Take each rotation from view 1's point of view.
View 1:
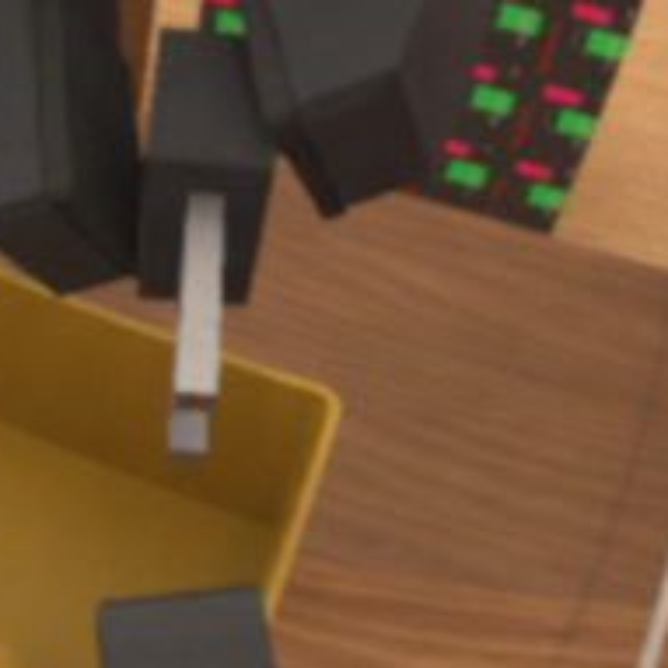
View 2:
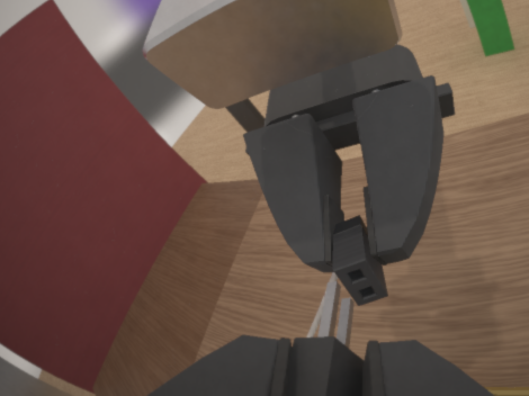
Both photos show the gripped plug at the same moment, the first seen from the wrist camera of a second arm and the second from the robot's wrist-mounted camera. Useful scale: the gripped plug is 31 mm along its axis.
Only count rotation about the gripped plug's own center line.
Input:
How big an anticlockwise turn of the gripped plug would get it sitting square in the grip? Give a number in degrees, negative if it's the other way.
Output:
27
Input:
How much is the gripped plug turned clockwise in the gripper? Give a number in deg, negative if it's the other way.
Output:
27
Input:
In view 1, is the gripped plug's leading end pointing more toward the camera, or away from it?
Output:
toward
